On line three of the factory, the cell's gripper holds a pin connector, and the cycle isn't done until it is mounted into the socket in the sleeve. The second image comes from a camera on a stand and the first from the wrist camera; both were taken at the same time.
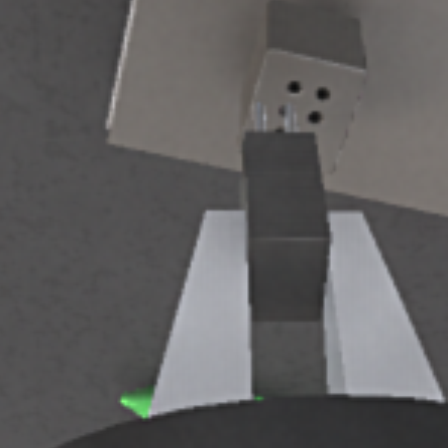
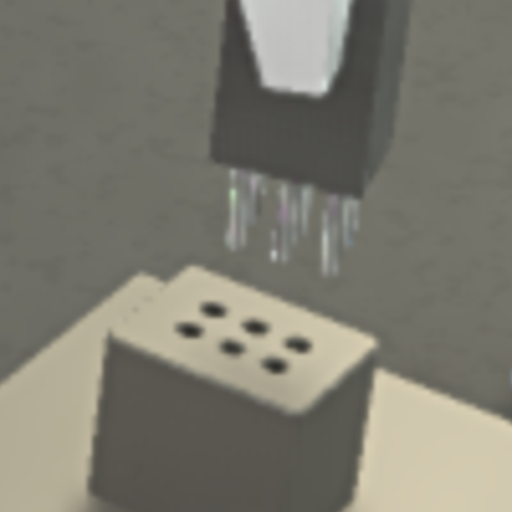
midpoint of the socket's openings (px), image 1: (301, 115)
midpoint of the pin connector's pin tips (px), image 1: (272, 132)
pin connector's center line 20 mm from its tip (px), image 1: (279, 206)
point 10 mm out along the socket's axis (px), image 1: (302, 147)
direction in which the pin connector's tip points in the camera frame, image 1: [-0.01, -0.60, 0.80]
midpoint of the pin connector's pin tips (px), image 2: (288, 244)
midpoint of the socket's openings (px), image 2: (244, 337)
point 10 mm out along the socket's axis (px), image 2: (256, 254)
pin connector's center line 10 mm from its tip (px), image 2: (299, 164)
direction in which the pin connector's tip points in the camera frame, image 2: [-0.09, 0.82, 0.56]
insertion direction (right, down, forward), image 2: [-0.11, 0.85, 0.51]
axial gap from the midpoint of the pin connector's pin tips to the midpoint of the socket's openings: 9.1 mm
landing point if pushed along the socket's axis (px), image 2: (277, 318)
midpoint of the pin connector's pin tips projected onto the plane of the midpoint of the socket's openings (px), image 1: (272, 104)
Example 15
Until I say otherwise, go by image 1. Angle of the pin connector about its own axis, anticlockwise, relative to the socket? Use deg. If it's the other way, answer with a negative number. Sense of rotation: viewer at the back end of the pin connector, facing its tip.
12
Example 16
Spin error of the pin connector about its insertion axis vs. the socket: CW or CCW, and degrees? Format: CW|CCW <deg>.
CCW 12
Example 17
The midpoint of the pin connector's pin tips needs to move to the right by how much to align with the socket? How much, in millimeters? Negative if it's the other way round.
5.0
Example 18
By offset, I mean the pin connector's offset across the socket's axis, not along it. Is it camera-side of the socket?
Yes.
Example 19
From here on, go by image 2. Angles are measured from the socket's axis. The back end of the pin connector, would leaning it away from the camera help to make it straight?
Yes
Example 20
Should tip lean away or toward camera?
toward
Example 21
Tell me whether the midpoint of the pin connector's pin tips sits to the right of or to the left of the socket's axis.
right
